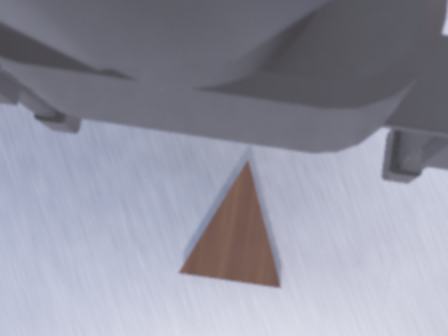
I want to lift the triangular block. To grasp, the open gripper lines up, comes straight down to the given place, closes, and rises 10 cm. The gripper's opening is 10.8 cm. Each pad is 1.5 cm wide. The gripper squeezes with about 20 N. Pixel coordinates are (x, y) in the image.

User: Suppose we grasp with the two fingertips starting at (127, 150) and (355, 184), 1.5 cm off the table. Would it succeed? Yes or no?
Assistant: Yes
